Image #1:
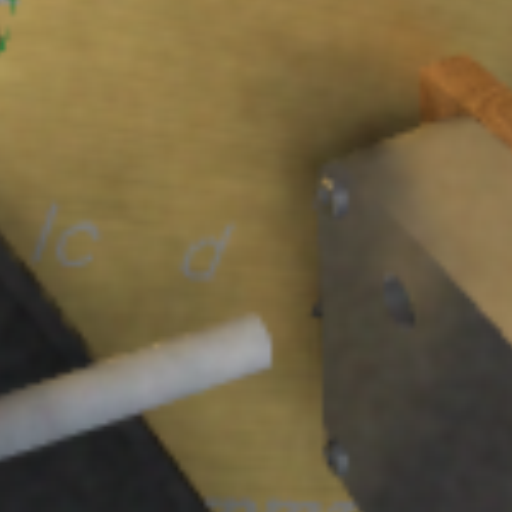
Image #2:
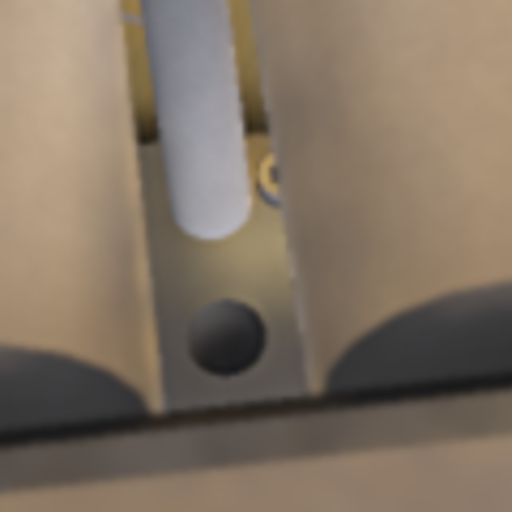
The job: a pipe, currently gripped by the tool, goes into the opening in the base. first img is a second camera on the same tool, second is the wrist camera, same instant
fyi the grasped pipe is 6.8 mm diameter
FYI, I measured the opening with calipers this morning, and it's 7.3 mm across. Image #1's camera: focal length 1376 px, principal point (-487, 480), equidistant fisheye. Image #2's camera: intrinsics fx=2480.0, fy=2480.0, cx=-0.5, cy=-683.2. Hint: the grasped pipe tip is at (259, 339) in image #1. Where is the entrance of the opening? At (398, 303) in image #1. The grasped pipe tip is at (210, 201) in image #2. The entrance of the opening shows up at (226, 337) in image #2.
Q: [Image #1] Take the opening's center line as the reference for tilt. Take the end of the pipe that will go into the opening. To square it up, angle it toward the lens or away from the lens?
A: Toward the lens

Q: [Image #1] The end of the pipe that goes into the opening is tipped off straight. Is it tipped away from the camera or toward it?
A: away

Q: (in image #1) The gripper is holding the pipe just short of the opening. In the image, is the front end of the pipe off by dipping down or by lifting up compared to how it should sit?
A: down

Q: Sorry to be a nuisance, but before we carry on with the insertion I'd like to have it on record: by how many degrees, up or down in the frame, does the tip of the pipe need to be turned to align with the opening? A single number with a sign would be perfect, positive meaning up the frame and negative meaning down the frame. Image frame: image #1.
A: +2°
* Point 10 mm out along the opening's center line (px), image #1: (330, 331)
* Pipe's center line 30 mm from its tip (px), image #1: (28, 418)
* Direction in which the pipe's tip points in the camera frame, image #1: [0.93, -0.31, -0.18]
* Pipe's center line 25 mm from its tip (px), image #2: (187, 26)
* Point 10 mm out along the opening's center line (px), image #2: (211, 278)
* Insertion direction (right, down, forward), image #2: [0.18, 0.77, 0.62]
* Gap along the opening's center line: 19 mm
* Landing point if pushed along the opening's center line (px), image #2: (238, 316)
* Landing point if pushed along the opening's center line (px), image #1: (390, 286)

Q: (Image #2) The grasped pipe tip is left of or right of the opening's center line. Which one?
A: Right

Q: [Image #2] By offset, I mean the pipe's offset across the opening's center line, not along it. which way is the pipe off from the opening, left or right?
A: right
